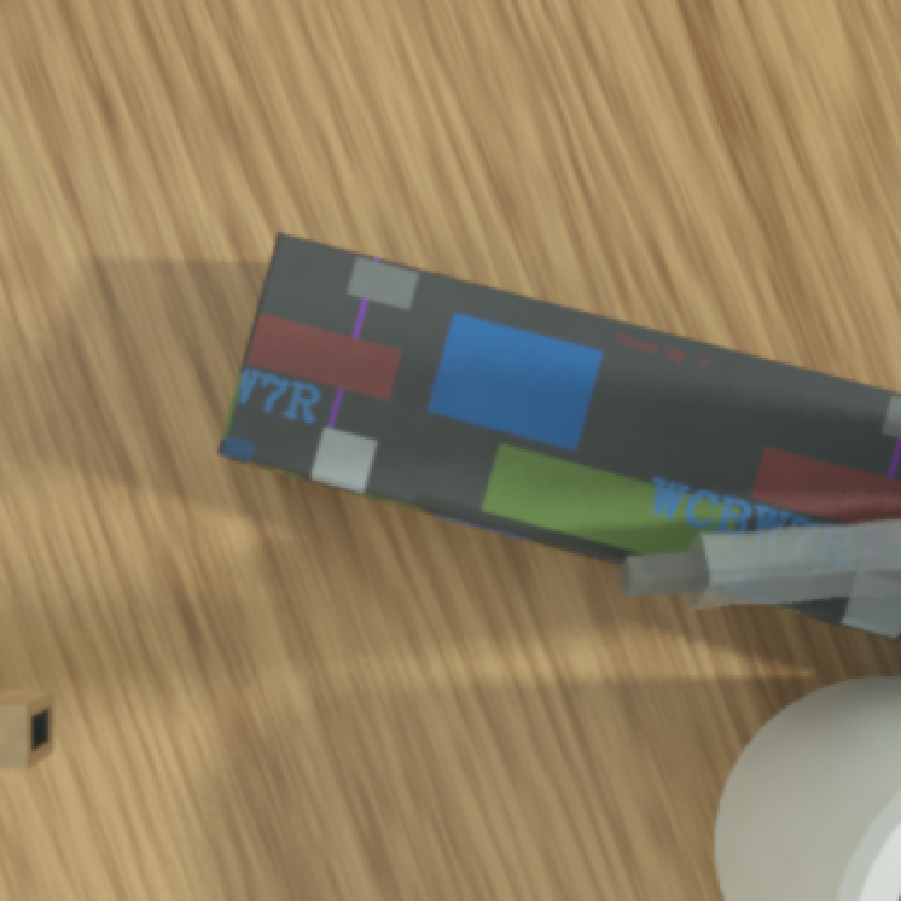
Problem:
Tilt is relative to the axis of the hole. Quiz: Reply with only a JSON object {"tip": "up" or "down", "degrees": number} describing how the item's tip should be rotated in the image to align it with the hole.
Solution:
{"tip": "up", "degrees": 4.2}
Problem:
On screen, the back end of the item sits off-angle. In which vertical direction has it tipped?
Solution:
Up
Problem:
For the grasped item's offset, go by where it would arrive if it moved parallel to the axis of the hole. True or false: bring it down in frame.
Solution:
True
